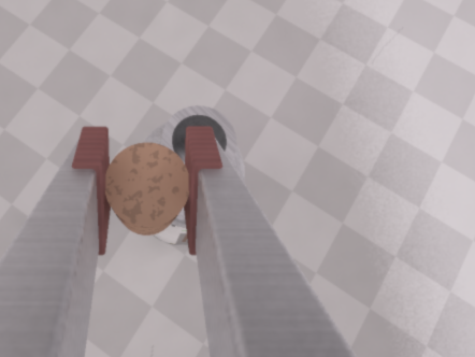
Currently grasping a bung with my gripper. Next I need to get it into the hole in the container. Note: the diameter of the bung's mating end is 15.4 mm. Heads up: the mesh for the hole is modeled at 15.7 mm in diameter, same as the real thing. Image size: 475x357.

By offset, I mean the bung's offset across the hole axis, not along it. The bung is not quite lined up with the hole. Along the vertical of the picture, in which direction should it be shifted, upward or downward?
Upward
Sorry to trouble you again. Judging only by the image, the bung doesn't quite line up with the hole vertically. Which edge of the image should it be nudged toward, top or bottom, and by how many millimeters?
Top, 21.7 mm
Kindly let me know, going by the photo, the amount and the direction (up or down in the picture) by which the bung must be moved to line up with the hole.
Up, 21.7 mm
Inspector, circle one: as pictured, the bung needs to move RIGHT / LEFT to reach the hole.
Right
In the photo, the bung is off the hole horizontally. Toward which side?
The left side
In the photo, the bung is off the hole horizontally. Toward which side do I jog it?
The right side
